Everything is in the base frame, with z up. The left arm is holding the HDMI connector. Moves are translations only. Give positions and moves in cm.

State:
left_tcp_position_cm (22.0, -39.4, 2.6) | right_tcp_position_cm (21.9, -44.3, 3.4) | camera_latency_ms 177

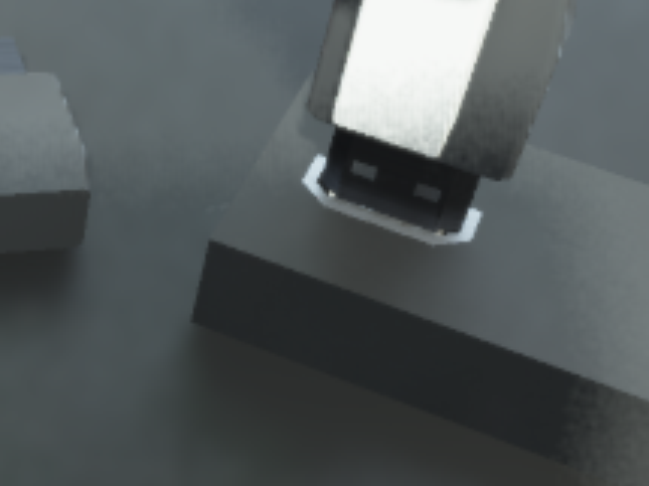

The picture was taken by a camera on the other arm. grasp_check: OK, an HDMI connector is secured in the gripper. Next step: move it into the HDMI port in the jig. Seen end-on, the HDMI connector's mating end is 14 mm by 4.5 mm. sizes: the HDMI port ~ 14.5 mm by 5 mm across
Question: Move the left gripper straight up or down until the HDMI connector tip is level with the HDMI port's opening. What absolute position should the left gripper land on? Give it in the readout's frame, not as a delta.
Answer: (22.0, -39.4, 2.6)
